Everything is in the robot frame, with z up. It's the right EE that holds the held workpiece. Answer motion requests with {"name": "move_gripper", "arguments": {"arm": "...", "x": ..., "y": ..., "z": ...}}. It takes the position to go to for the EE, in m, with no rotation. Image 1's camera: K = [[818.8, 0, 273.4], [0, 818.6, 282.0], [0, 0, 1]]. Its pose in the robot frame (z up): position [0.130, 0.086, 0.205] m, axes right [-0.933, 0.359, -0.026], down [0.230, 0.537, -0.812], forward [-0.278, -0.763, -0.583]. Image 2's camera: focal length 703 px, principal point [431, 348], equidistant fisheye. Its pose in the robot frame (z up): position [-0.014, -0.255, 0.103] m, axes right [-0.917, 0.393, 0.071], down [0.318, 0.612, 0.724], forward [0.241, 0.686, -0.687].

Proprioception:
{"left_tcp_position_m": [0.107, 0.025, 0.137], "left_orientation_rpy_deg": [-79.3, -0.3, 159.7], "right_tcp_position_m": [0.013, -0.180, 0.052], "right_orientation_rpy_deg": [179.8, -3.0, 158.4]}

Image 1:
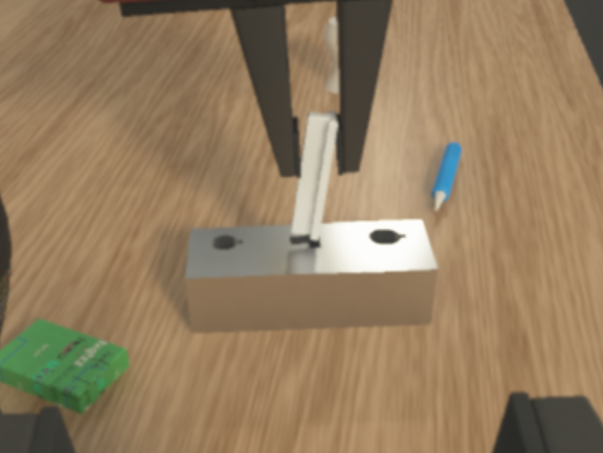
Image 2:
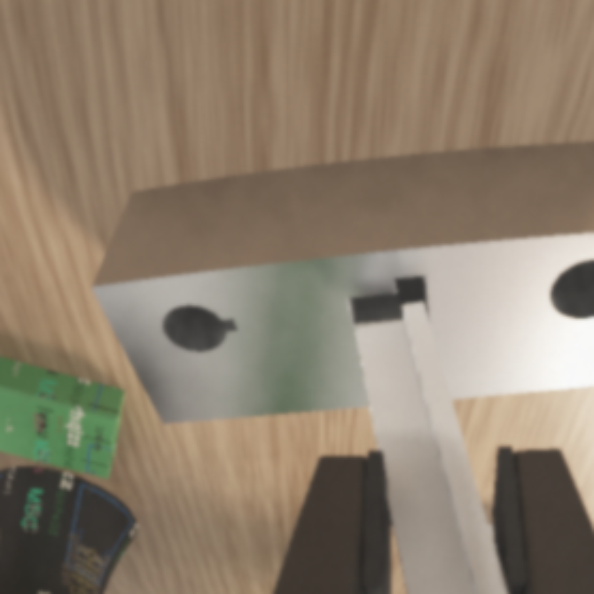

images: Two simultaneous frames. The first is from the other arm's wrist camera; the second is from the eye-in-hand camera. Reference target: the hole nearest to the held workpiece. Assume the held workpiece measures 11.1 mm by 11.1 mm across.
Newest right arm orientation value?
[179.8, -3.0, 158.4]
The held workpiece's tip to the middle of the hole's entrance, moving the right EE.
{"name": "move_gripper", "arguments": {"arm": "right", "x": 0.013, "y": -0.181, "z": 0.048}}
